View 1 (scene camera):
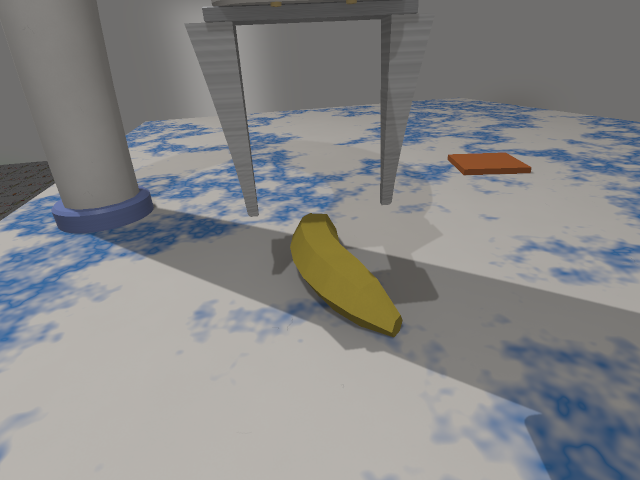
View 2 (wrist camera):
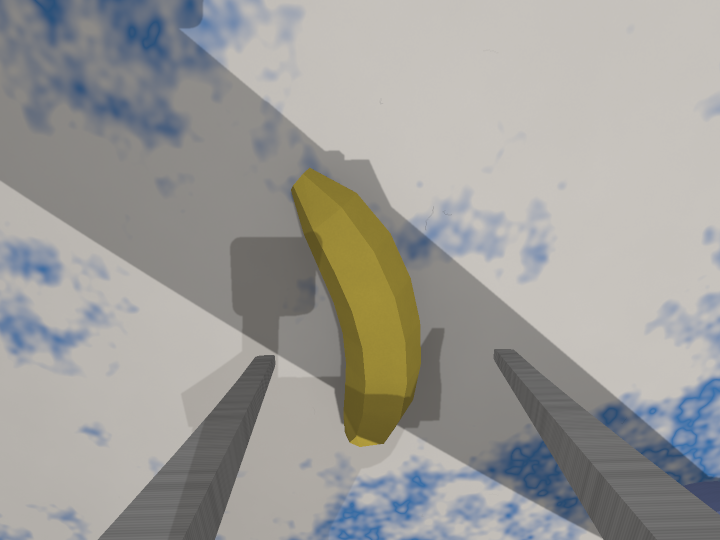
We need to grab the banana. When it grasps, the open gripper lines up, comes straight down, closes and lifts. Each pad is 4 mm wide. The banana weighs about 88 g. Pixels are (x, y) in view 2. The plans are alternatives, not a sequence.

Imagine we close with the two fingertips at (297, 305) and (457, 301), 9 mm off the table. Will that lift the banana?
Yes

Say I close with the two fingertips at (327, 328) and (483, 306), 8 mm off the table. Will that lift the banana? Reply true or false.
true
